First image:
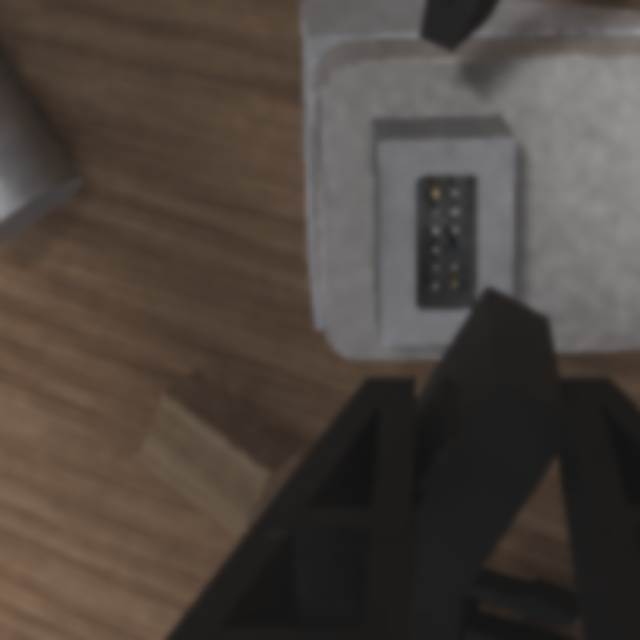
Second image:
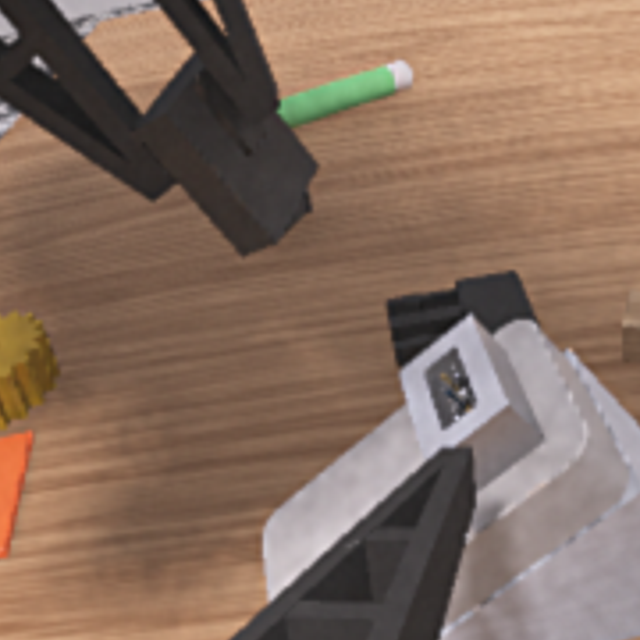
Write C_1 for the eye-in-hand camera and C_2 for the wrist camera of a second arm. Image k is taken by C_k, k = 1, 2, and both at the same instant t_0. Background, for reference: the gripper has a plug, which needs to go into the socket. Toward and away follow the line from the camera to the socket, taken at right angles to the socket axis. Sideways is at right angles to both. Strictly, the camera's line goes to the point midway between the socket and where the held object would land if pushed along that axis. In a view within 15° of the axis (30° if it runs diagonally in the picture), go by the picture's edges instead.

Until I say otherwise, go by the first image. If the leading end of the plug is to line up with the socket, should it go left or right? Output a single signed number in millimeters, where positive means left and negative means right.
-2.0
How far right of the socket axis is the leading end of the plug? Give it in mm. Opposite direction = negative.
-2.0
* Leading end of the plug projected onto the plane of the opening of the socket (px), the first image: (425, 231)
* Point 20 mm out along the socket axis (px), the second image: (373, 316)
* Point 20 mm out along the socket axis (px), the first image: (468, 300)
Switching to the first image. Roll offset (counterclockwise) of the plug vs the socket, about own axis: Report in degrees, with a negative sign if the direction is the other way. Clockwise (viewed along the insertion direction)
-29.6
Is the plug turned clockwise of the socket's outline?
Yes.
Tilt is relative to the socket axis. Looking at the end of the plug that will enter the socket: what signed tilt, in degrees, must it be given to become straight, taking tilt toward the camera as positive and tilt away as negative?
2.5°
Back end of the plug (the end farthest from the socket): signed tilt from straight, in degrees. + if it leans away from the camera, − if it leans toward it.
-2.5°
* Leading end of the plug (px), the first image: (473, 373)
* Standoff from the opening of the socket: 44.5 mm
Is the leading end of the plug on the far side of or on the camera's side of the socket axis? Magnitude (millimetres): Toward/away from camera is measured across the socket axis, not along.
Camera's side, 2.6 mm
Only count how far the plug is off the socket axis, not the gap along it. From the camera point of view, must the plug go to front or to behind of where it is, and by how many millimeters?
To behind, 2.6 mm
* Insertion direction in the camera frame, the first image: [-0.11, -0.40, 0.91]
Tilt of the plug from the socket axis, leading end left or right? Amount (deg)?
Right, 6.0°
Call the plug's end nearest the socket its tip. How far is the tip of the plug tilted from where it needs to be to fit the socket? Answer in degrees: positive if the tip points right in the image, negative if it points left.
+6.0°
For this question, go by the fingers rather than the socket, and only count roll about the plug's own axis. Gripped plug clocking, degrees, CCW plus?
-29.6°
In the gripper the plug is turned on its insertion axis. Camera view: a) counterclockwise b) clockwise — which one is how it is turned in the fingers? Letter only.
b
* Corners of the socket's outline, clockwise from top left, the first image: (416, 175), (478, 174), (476, 309), (416, 311)
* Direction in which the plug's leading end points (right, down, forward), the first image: [0.00, -0.40, 0.92]
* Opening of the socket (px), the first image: (447, 243)
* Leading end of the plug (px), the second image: (282, 210)
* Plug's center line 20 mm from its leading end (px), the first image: (479, 464)
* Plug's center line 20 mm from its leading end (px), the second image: (199, 108)
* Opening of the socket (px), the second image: (449, 386)
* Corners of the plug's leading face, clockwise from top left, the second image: (285, 179), (321, 164), (278, 245), (241, 259)
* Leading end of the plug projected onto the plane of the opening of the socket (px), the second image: (463, 383)
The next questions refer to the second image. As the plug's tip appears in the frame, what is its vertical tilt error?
Tip tilted down
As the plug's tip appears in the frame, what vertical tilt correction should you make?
Tip tilted up
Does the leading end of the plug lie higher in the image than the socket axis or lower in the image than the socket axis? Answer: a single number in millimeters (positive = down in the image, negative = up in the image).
-2.1
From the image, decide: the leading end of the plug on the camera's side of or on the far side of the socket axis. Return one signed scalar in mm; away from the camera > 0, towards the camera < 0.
-2.5
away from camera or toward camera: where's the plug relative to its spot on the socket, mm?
toward camera, 2.5 mm
